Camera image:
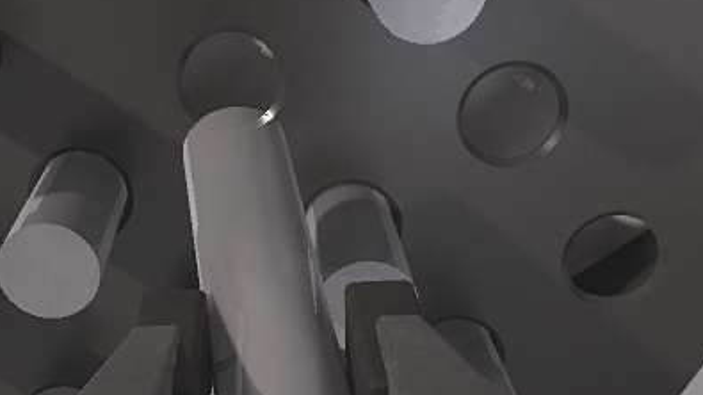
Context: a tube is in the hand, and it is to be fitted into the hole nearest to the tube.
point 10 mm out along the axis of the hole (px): (230, 97)
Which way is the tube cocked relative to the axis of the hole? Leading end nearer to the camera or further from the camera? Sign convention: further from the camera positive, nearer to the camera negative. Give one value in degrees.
-18
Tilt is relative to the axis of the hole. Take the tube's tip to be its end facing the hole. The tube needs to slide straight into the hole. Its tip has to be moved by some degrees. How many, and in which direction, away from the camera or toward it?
18 degrees, away from the camera.
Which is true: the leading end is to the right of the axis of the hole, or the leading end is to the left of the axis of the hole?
right
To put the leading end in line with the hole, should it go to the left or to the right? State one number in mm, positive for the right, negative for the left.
-1.1
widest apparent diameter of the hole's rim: 97 px
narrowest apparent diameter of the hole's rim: 95 px
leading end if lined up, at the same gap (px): (228, 119)
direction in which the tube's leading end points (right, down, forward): [-0.11, -0.66, 0.74]
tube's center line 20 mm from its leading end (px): (250, 232)
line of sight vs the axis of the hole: 14 deg
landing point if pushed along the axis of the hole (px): (236, 105)
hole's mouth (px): (231, 81)
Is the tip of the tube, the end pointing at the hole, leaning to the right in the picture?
No
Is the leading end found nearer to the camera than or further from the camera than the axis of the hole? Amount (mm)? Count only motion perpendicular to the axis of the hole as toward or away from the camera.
4.1 mm further
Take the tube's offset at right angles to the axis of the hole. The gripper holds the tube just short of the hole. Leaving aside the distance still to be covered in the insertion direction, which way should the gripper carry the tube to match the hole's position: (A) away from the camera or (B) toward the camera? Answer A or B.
B
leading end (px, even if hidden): (234, 145)
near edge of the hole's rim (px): (234, 32)
